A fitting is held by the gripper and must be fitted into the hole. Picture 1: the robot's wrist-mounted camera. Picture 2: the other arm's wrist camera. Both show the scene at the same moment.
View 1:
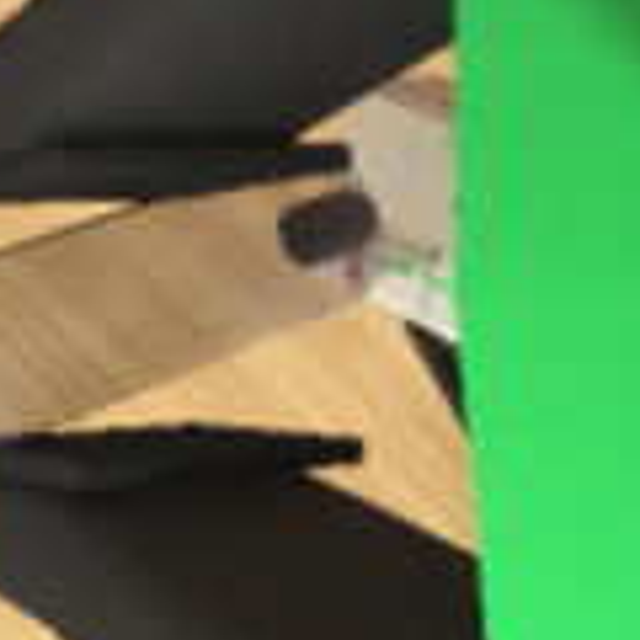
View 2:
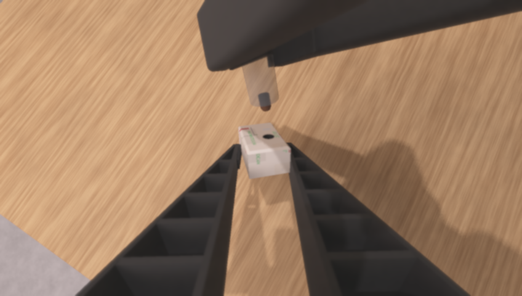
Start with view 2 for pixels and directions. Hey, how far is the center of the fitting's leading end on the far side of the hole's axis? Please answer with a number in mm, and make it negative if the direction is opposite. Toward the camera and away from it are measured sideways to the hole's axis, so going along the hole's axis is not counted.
1.4

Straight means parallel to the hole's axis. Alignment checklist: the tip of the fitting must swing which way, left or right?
left

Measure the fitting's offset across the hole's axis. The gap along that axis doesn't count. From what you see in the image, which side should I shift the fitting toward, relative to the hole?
The right

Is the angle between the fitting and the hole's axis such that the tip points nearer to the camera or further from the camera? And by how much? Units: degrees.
8° further
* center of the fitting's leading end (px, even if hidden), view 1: [361, 214]
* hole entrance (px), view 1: [479, 207]
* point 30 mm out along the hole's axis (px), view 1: [260, 221]
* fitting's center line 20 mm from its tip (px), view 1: [212, 269]
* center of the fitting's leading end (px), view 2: [266, 109]
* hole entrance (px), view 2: [268, 136]
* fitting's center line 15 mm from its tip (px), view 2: [261, 82]
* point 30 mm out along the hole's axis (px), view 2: [267, 82]
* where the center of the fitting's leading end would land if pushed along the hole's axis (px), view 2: [266, 135]
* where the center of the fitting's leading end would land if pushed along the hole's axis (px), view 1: [467, 207]

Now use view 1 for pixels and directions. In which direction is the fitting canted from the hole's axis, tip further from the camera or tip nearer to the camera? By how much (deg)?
1° further

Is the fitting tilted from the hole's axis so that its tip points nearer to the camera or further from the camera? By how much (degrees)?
1° further
